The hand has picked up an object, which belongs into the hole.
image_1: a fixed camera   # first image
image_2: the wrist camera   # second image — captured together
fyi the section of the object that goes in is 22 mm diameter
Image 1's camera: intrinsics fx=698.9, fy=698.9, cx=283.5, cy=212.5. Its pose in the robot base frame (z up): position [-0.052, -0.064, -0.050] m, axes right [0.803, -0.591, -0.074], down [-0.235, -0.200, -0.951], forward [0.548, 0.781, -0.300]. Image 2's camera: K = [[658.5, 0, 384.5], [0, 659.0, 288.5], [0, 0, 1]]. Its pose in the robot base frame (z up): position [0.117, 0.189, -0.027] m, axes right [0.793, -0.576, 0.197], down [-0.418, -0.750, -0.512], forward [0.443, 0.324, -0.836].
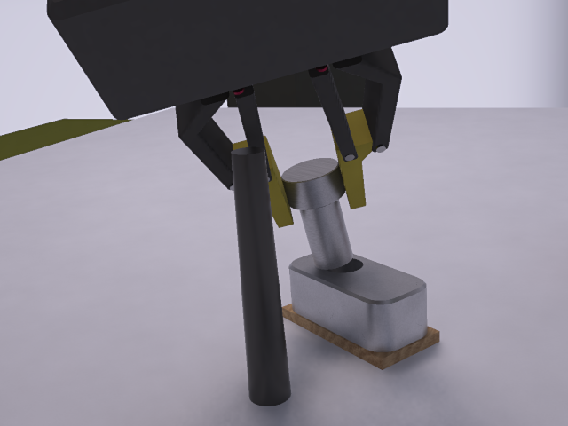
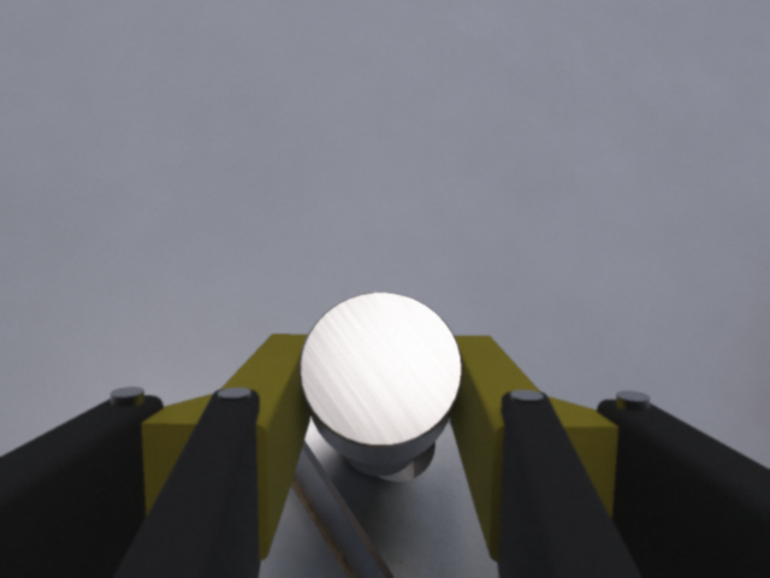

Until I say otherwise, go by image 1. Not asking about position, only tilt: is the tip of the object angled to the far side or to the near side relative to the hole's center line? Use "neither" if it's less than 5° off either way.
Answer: far side
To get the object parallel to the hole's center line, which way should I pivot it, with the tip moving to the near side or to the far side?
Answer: near side
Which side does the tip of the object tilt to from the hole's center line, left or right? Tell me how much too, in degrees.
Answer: 10° right
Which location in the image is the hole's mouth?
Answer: [343, 265]
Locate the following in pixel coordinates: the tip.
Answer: [333, 259]
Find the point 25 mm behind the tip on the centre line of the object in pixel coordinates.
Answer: [323, 219]
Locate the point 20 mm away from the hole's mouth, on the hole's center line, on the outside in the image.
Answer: [341, 231]
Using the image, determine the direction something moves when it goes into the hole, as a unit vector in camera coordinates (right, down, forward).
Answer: [0.07, 0.95, 0.30]
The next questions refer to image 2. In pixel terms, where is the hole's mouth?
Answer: [395, 440]
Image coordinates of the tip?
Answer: [380, 434]
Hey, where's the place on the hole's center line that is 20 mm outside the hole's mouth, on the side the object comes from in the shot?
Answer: [413, 414]
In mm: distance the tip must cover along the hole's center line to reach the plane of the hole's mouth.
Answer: 4 mm
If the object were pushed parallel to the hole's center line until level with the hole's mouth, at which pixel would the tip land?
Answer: [377, 438]
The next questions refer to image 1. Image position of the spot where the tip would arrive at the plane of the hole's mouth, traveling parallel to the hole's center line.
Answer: [334, 265]
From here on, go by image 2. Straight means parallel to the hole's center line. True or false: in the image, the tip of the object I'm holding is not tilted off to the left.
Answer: True
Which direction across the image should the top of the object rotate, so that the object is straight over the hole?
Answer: Right
